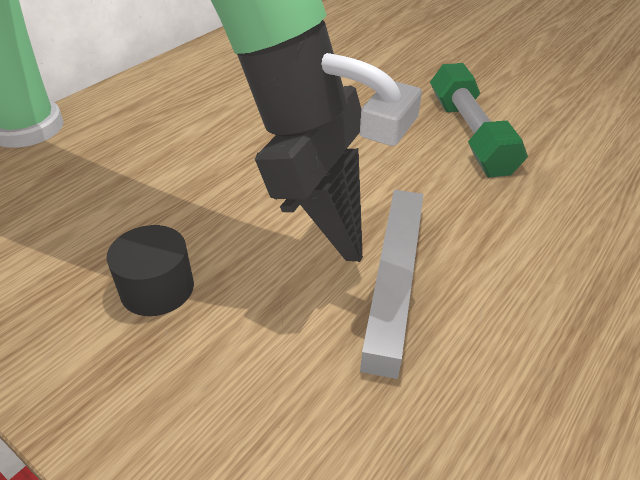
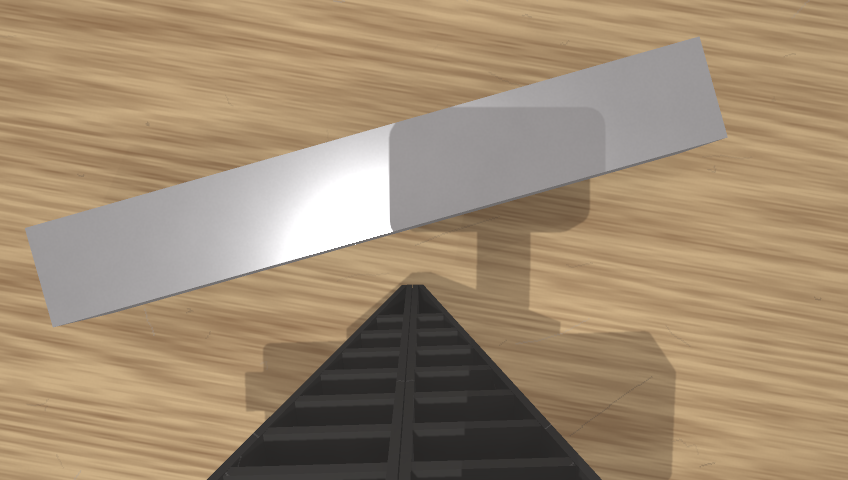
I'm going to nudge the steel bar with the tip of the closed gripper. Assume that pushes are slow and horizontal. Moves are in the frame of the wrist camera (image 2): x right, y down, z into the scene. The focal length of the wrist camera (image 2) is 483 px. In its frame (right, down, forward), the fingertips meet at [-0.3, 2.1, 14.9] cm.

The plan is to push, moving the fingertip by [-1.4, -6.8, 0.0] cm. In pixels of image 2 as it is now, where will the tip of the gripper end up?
[368, 85]

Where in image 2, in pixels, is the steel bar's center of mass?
[378, 187]

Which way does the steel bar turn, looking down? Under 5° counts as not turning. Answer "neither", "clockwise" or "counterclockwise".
counterclockwise

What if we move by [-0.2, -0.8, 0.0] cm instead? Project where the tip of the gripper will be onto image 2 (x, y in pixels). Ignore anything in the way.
[406, 281]

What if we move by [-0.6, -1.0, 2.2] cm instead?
[396, 271]

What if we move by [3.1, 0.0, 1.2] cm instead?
[505, 301]

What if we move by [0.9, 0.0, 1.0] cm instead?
[442, 302]

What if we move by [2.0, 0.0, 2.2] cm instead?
[469, 298]

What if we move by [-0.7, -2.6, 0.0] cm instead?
[390, 221]

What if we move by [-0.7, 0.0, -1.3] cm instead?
[387, 313]

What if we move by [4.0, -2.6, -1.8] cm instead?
[558, 221]
